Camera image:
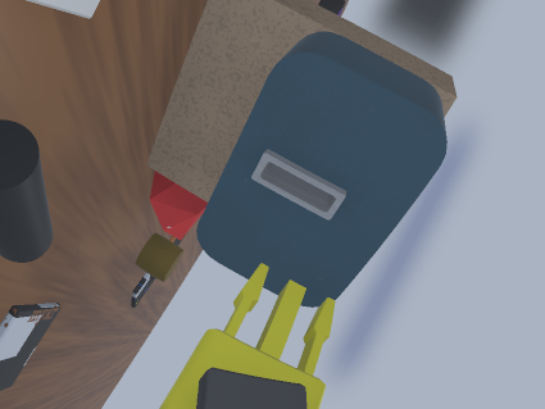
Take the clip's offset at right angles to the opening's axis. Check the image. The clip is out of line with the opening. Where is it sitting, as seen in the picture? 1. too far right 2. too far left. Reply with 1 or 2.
1

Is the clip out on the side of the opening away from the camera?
Yes

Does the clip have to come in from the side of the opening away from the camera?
Yes

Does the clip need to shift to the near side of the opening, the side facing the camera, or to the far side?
near
